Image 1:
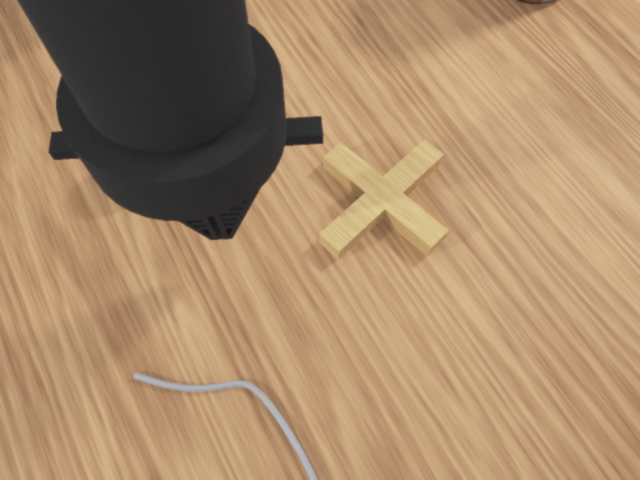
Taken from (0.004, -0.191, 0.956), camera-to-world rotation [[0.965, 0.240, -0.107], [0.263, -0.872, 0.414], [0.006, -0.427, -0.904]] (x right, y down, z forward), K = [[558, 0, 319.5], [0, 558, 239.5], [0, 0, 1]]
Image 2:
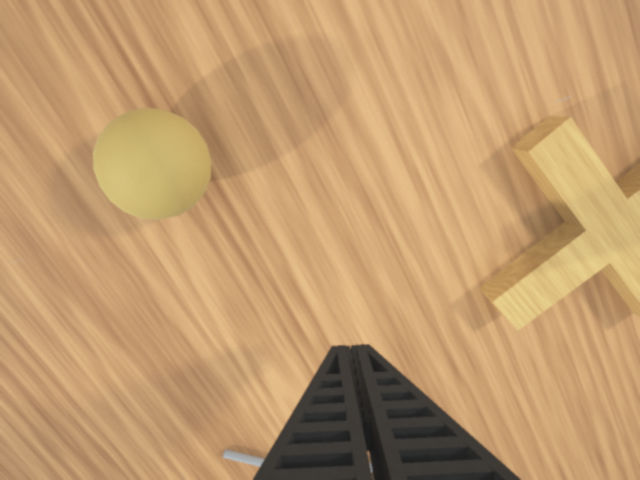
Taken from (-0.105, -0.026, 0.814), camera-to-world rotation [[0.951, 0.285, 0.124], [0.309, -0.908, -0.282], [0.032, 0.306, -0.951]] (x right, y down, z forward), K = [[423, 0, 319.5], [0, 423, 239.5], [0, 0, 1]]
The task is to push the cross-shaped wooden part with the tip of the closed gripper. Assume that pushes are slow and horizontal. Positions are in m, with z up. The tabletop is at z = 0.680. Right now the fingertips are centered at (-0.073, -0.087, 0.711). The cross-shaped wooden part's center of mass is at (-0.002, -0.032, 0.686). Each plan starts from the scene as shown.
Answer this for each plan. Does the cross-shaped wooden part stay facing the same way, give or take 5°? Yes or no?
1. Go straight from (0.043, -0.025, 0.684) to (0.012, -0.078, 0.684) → No
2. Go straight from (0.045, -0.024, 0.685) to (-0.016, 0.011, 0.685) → No
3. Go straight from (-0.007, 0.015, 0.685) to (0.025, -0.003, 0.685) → No
